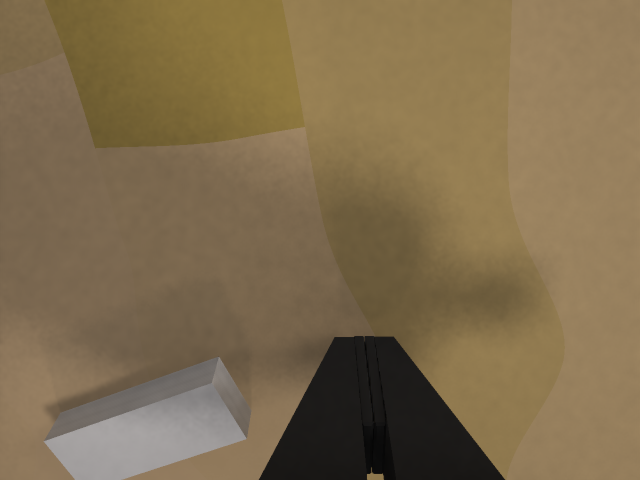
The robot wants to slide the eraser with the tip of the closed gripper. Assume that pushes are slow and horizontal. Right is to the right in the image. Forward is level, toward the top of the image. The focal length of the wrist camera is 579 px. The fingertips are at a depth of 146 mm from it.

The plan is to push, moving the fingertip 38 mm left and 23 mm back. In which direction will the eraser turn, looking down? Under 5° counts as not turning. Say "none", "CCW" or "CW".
CW
